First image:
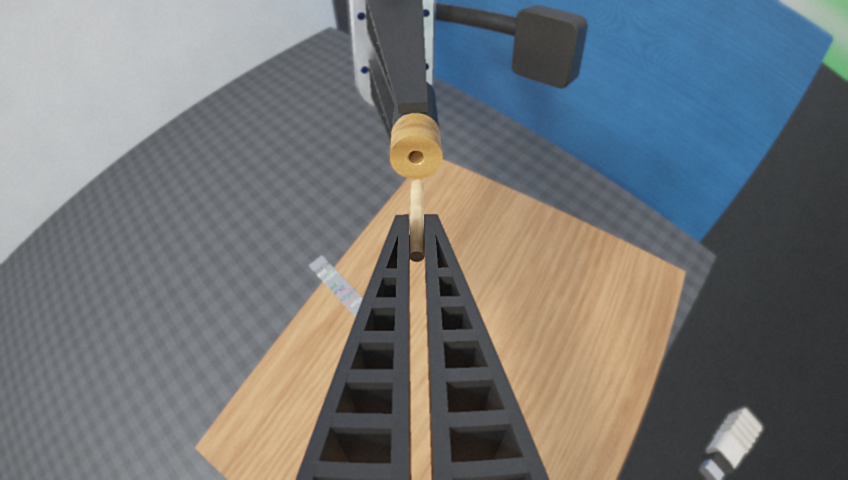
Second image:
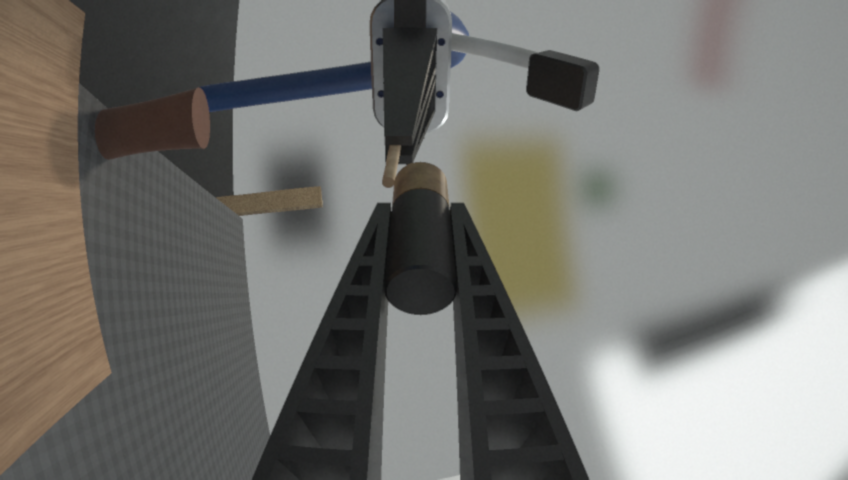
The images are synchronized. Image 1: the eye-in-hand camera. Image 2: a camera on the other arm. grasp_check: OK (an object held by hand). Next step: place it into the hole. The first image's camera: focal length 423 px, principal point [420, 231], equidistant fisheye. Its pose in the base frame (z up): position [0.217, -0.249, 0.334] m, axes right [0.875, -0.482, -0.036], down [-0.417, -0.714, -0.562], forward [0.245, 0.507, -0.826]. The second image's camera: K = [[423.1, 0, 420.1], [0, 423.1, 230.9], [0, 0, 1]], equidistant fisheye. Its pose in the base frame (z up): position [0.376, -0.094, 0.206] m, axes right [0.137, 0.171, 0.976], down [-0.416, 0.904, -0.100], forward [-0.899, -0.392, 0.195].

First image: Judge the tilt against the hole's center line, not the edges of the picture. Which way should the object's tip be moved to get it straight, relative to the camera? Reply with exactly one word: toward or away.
toward

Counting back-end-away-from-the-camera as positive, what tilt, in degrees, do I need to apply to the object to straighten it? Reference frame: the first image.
2 degrees

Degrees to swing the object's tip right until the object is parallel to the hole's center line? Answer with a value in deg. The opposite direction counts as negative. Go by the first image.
-1

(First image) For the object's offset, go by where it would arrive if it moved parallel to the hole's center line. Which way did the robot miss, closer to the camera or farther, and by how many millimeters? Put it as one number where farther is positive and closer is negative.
+11 mm

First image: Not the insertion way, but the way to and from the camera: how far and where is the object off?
11 mm too far from the camera

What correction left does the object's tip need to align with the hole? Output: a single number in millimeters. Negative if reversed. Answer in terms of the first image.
0
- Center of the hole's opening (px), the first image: [416, 157]
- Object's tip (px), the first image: [417, 185]
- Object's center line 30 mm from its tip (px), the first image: [416, 245]
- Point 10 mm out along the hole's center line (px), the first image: [416, 175]
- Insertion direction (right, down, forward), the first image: [-0.02, -0.69, 0.73]
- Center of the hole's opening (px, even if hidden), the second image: [420, 185]
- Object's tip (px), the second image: [388, 182]
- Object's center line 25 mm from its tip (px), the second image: [394, 149]
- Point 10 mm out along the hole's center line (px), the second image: [420, 169]
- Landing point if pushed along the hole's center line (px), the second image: [388, 183]
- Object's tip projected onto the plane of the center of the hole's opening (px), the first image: [417, 183]
